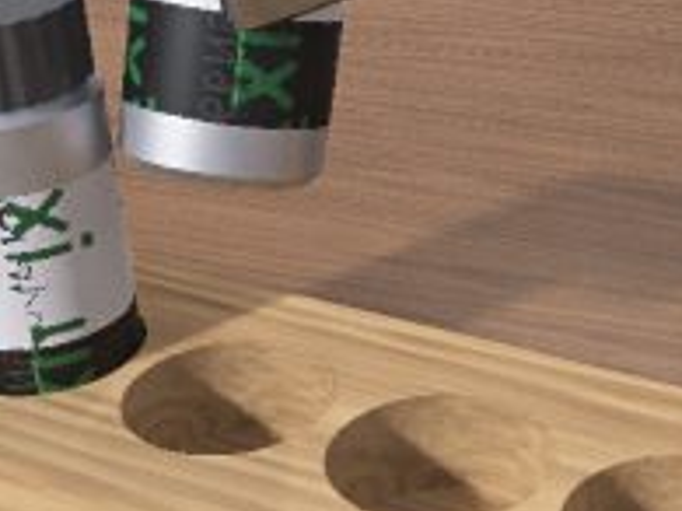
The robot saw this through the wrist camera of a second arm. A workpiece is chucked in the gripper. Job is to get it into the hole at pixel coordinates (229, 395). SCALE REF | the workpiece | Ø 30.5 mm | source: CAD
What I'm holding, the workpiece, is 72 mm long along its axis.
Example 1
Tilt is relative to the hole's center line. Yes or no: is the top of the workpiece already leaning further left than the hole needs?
no
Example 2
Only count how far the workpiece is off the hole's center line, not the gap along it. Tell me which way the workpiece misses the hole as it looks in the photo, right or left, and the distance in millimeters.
Right, 2.7 millimeters
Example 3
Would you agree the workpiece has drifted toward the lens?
No
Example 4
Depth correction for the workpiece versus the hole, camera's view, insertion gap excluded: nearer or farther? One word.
nearer
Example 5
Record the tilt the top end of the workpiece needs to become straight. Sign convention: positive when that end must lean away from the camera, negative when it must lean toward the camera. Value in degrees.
-13°
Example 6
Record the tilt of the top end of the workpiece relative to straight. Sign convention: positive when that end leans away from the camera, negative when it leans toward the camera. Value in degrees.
13°
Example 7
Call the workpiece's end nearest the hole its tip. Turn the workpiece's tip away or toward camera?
away
